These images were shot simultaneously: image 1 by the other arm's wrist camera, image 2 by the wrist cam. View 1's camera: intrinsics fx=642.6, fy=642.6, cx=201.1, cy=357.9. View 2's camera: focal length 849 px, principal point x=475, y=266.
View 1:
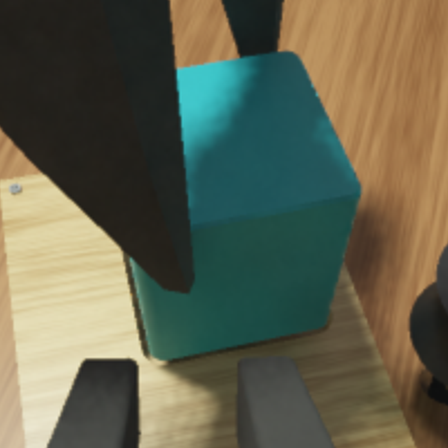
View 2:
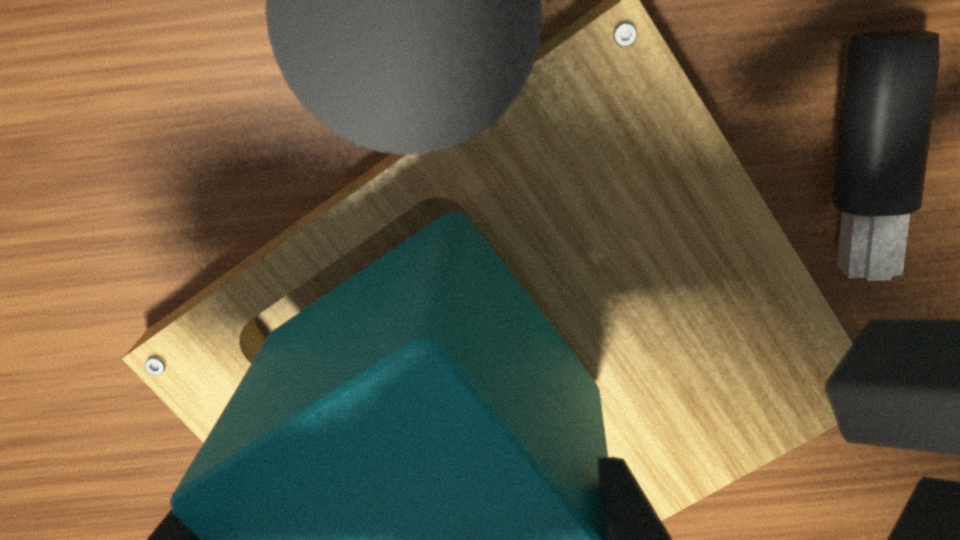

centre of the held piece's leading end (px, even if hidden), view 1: x=221, y=274
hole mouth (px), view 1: x=220, y=268
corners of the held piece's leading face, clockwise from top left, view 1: x=125, y=227, x=278, y=198, x=326, y=325, x=154, y=361
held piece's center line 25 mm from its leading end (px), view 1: x=221, y=220
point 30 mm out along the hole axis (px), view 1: x=222, y=207
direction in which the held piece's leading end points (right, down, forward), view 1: [0.03, 0.49, 0.87]
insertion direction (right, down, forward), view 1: [0.01, 0.44, 0.90]
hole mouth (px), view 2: x=417, y=366
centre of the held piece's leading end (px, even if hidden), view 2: x=433, y=366
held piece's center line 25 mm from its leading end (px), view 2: x=419, y=432
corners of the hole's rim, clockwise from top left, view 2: x=226, y=337, x=445, y=184, x=604, y=394, x=393, y=520
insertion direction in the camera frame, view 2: [0.02, -0.37, 0.93]
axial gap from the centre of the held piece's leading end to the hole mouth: 3 mm
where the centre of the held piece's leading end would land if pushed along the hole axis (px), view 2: x=434, y=358
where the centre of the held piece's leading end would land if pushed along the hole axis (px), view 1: x=220, y=279
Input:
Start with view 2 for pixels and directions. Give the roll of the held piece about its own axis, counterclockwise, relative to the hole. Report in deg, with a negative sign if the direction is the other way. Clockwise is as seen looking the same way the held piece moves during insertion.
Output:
0
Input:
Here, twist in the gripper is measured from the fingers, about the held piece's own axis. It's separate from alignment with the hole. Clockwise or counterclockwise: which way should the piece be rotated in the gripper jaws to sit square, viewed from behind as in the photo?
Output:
Clockwise
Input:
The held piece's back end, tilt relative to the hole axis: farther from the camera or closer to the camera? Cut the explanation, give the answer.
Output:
farther
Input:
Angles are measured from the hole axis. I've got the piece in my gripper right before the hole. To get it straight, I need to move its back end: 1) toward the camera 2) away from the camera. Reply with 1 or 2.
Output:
1
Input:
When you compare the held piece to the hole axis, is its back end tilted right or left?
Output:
left
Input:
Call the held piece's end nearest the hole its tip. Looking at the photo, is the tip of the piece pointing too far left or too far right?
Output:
It's pointing too far right.
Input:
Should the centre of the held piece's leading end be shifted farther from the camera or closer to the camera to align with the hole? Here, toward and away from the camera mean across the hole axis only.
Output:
farther
